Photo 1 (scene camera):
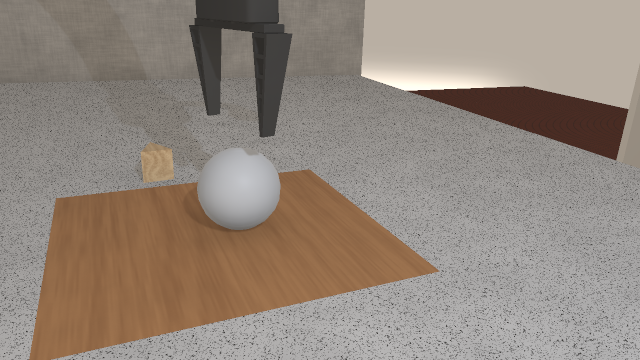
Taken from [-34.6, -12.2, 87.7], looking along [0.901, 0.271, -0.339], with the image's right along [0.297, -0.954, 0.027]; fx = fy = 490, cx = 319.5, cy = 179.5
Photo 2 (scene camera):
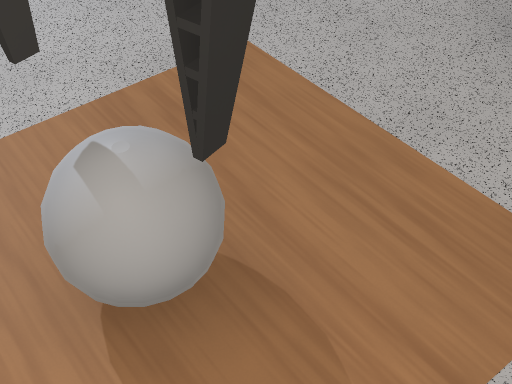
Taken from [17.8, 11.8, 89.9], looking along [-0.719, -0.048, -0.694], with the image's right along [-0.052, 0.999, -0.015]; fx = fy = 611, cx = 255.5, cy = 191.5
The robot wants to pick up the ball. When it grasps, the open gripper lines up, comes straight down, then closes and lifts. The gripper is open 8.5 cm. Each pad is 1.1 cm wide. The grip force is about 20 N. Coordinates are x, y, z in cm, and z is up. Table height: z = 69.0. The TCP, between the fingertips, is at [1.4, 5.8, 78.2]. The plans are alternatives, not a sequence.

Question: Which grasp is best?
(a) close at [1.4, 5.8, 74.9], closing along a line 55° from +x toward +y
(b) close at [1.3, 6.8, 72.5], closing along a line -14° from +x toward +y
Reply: (b)

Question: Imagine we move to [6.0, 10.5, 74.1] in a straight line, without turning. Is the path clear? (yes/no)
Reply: no

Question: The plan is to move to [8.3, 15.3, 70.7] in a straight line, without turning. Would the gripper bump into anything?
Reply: Yes.
